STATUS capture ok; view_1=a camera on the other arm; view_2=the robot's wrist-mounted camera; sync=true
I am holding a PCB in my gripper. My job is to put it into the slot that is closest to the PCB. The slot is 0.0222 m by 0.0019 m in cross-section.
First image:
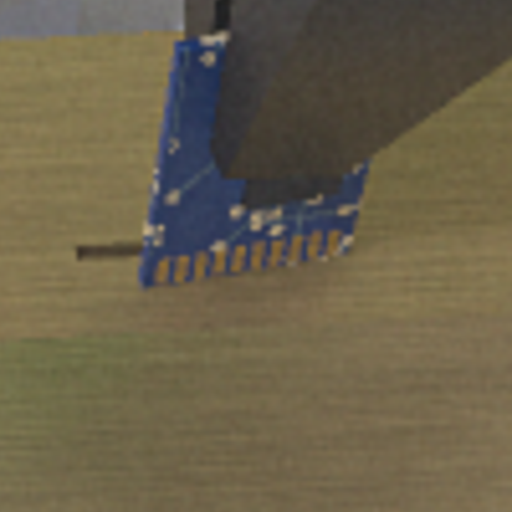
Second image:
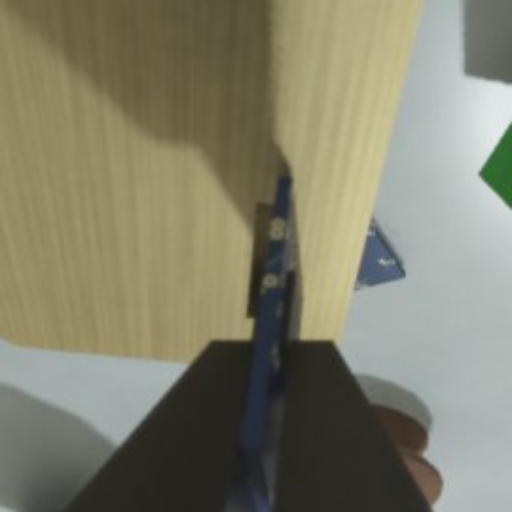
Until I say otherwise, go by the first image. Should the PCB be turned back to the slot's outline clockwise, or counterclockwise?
clockwise
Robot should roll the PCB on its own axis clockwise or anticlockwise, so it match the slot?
clockwise
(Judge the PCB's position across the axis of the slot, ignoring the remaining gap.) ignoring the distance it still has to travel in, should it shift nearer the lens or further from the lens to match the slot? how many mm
further from the lens, 1.6 mm
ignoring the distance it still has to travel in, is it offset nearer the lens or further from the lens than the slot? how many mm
nearer the lens, 1.6 mm
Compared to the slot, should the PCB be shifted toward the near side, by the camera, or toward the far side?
Toward the far side, 1.6 mm.
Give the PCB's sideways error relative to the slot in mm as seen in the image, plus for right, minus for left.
+6.2 mm
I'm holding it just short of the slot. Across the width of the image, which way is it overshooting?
To the right.
